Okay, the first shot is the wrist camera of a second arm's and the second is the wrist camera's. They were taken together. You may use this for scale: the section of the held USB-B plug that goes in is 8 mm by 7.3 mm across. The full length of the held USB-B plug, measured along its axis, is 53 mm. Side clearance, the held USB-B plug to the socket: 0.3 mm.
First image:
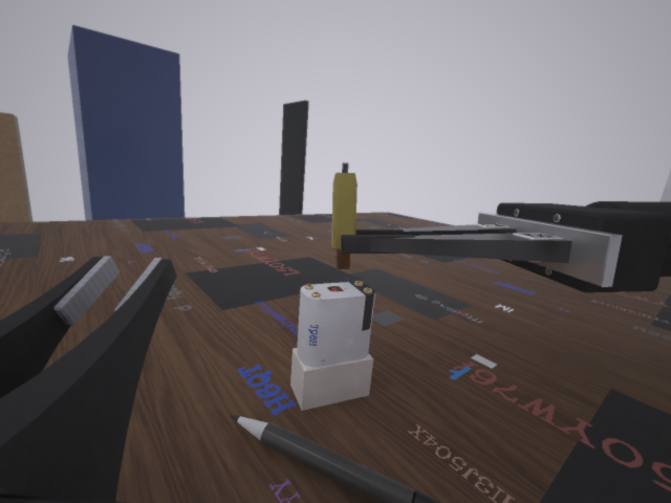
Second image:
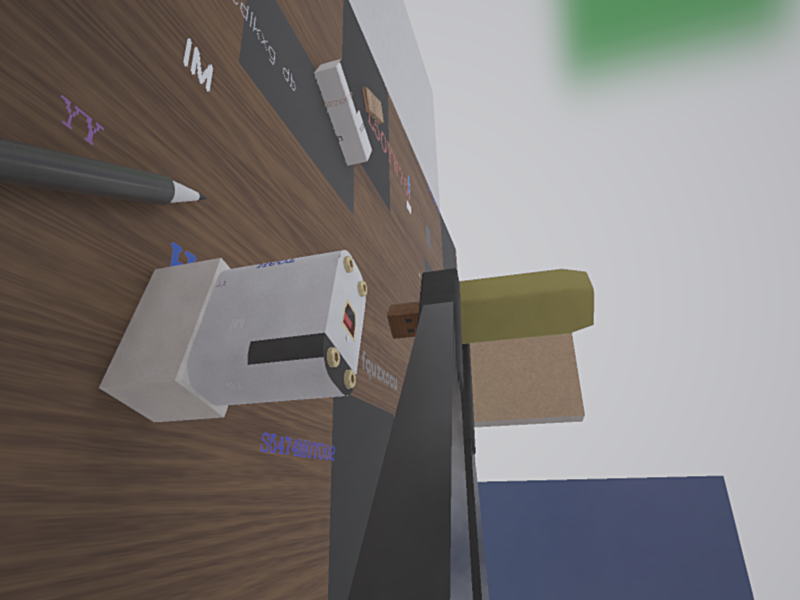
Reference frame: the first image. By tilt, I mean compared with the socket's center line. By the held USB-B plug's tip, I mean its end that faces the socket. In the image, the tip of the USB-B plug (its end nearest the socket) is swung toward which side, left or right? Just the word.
right
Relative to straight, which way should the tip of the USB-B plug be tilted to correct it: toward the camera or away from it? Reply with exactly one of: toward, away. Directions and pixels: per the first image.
away
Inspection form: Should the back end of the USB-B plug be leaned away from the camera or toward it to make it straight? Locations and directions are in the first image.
The back end should be leaned 3° toward the camera.
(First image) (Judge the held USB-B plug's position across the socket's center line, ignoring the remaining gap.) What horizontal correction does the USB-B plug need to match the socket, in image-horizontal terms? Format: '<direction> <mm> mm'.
left 3 mm
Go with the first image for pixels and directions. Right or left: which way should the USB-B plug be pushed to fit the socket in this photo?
It should be pushed to the left.
